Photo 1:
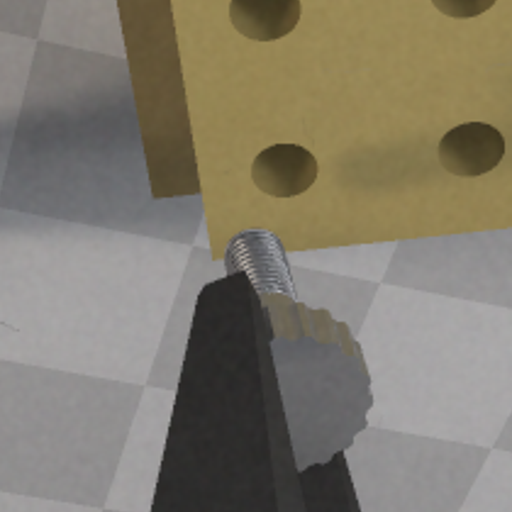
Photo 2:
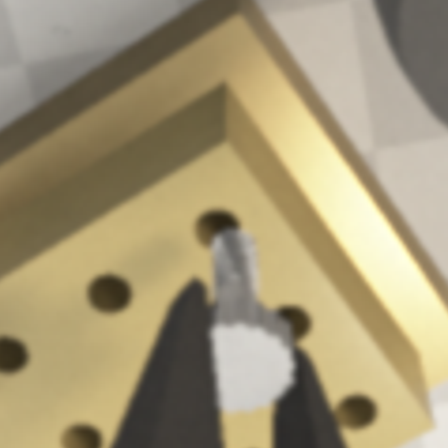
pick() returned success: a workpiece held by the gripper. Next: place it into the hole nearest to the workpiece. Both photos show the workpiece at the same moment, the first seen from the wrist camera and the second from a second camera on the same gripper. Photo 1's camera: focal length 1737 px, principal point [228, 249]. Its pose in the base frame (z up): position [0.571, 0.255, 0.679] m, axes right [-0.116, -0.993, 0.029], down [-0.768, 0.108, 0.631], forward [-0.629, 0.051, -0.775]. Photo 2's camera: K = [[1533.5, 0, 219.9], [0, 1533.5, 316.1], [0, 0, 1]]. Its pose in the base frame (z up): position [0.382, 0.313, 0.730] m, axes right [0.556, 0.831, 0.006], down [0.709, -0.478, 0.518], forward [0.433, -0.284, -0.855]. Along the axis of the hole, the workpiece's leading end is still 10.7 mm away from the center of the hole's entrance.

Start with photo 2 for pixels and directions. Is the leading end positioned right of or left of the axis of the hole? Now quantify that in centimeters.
right, 0.2 cm

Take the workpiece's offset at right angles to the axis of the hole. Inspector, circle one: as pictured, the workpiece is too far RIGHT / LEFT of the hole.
Right

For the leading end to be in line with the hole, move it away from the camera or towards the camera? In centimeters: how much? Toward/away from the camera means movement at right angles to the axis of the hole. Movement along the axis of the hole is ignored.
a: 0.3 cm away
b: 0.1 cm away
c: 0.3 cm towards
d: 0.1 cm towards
a

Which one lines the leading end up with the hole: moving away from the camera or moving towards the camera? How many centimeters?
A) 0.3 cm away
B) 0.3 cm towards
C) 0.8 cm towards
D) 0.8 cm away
A

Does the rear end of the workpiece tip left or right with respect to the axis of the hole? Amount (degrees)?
left, 1°

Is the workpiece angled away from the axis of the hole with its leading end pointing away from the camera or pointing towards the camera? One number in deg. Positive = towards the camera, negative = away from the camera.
9
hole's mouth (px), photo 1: [284, 170]
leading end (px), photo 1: [253, 252]
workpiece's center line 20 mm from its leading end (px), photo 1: [281, 373]
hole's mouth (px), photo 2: [217, 229]
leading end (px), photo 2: [235, 246]
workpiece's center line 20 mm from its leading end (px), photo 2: [234, 344]
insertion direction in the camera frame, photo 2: [-0.01, -0.52, 0.86]
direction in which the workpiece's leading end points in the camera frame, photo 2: [0.01, -0.64, 0.77]
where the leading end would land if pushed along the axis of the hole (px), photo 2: [234, 209]
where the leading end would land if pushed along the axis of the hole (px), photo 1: [249, 185]

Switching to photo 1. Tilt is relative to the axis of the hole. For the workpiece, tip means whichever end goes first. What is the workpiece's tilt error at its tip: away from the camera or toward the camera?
The tip is off by 7° away from the camera.

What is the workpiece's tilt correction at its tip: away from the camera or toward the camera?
The tip needs 7° toward the camera.
